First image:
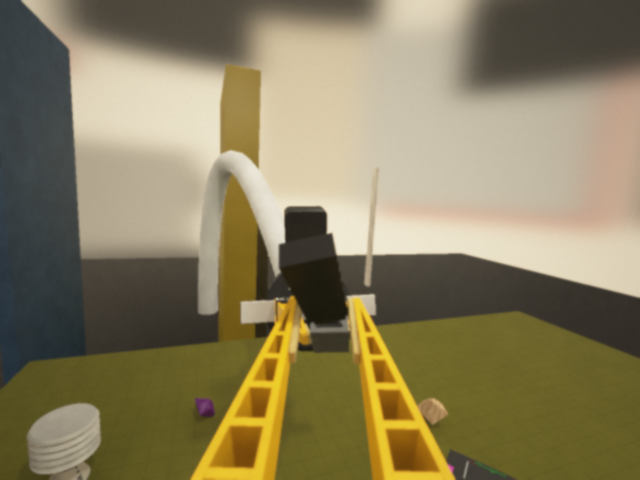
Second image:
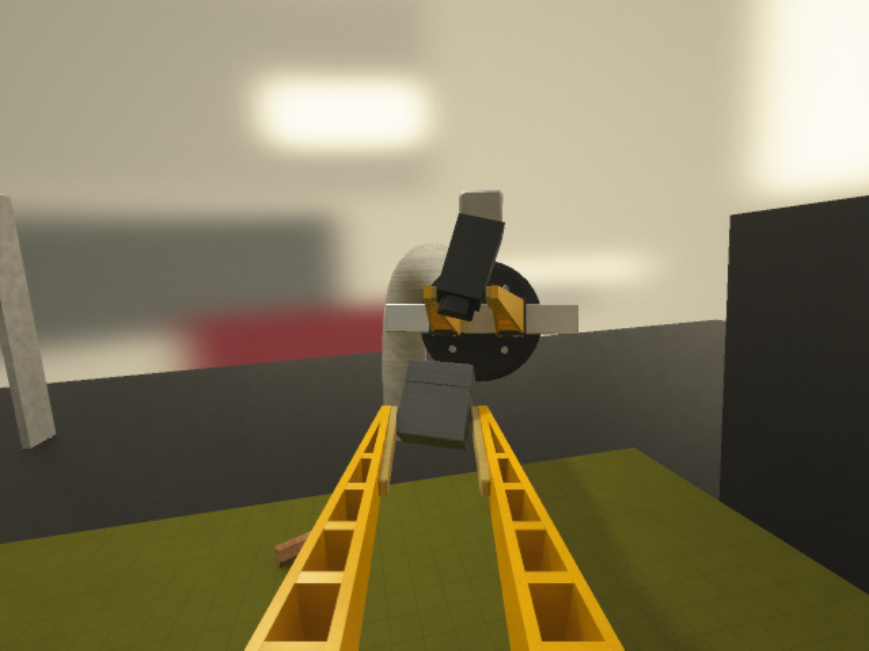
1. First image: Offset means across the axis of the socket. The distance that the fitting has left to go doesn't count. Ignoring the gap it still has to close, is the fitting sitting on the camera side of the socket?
Yes
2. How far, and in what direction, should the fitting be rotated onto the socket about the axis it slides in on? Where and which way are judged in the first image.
6 degrees clockwise
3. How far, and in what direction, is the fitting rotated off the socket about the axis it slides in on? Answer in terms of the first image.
6 degrees counterclockwise
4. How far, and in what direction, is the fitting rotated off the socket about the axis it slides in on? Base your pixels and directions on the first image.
6 degrees counterclockwise
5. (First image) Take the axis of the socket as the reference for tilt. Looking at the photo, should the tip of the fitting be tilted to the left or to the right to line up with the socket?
To the left.
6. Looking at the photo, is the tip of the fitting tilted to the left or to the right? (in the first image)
To the right.
